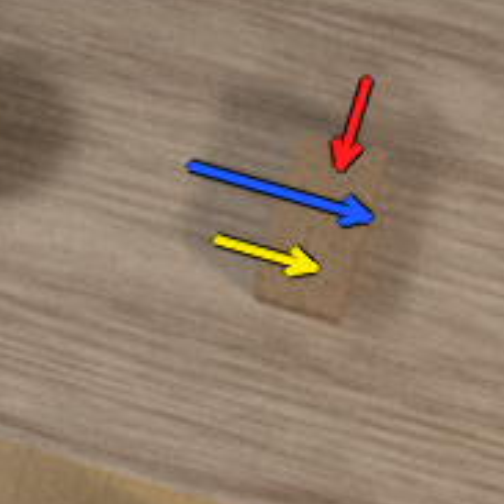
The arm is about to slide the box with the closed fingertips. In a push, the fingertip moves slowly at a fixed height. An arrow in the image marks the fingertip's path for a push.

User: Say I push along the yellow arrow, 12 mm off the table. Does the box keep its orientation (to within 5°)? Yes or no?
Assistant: No
